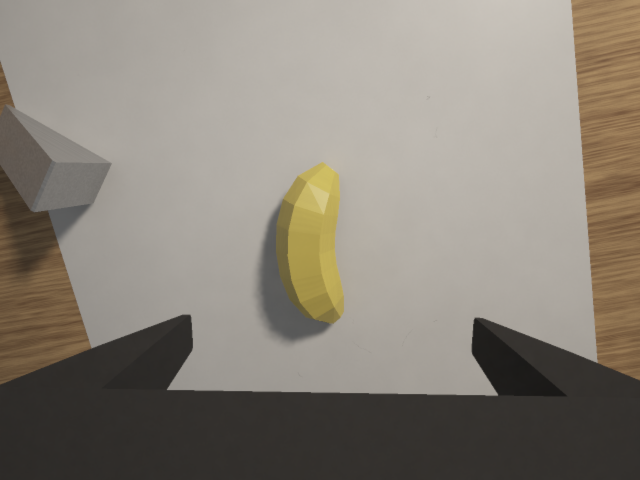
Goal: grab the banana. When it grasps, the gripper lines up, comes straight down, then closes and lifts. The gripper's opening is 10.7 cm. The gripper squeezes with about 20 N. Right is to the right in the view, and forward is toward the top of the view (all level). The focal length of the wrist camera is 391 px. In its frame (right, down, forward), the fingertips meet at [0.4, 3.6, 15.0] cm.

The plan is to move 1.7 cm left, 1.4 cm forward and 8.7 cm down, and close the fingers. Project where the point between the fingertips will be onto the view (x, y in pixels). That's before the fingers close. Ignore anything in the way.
[302, 250]

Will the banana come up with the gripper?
Yes.
